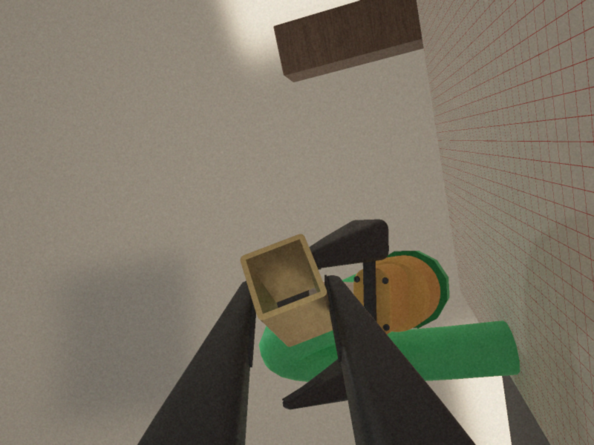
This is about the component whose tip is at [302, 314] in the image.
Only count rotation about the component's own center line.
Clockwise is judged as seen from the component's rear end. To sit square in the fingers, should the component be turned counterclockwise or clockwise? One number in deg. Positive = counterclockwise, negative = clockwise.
-16
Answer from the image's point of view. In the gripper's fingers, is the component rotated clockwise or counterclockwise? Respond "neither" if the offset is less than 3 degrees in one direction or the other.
counterclockwise
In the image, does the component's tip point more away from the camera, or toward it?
away
